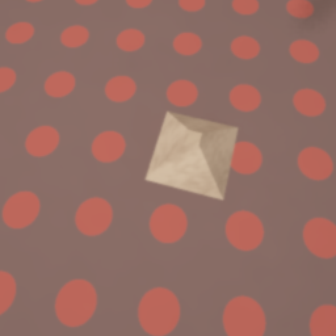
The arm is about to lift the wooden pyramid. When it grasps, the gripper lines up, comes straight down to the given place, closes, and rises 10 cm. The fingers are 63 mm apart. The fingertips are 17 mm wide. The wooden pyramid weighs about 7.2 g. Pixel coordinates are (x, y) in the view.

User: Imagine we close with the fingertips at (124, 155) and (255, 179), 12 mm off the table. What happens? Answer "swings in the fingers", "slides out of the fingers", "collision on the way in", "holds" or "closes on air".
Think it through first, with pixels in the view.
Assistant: Way in: clear.
The fingers overlap it by 8 mm from their tips.
They meet a corner or a slope.
That's too steep for friction to hold.
Answer: slides out of the fingers
